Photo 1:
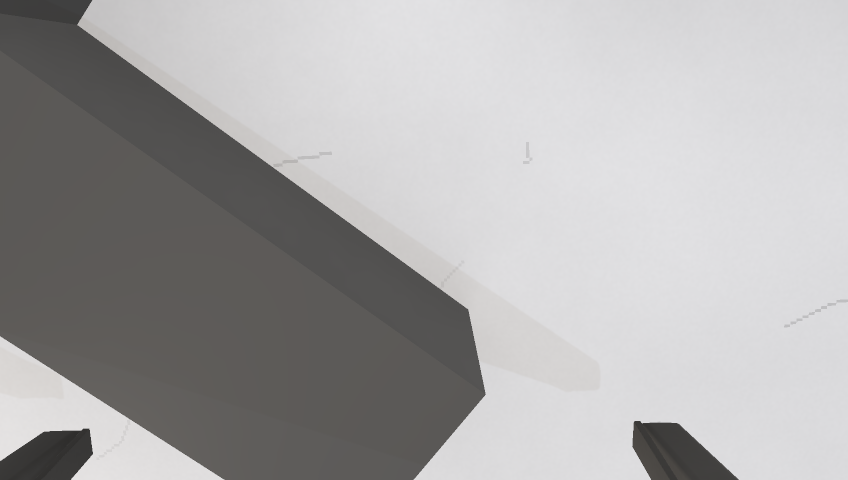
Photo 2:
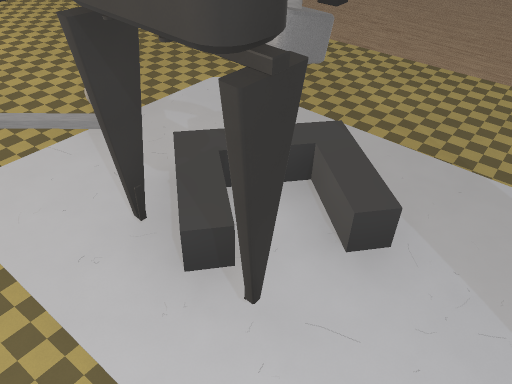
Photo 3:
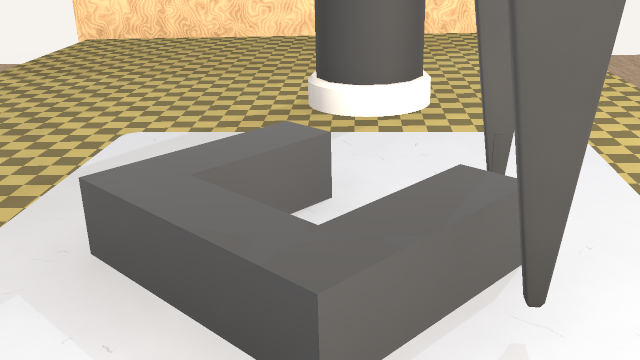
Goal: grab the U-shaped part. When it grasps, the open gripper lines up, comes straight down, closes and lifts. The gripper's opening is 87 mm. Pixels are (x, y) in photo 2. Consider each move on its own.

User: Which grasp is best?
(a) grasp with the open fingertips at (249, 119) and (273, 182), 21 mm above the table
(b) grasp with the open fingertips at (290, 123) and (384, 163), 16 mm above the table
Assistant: (a)

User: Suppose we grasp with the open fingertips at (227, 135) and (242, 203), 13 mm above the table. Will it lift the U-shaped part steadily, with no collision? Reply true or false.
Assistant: true

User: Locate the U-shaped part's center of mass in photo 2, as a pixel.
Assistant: (271, 177)
